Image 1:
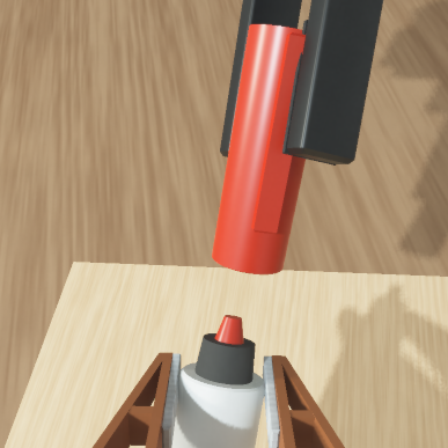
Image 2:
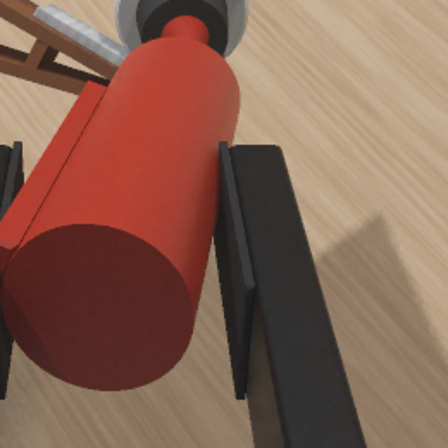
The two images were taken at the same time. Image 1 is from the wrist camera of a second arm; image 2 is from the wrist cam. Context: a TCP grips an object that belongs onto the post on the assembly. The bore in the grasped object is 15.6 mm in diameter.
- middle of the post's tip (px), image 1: (233, 317)
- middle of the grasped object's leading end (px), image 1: (247, 262)
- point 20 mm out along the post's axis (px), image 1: (246, 238)
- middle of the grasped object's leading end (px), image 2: (175, 98)
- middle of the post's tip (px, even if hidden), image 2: (187, 54)
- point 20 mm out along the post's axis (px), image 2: (196, 117)
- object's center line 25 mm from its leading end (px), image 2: (146, 176)
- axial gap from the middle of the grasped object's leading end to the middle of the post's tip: 14.4 mm
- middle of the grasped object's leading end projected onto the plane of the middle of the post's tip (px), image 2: (171, 54)
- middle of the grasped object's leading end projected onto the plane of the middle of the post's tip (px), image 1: (237, 319)
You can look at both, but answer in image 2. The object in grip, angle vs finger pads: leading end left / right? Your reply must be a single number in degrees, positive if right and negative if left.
10.8
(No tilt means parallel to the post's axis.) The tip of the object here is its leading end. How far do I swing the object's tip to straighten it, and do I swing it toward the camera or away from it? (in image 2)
6.8°, toward the camera
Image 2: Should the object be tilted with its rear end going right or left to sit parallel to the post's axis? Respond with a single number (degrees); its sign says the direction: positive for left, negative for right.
-9.9
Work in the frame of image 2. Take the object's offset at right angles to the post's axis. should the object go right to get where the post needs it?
yes
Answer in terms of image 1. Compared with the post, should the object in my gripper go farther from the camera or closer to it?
It should go farther from the camera.
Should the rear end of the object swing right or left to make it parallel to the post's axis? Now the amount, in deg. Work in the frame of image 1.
1.0 deg left
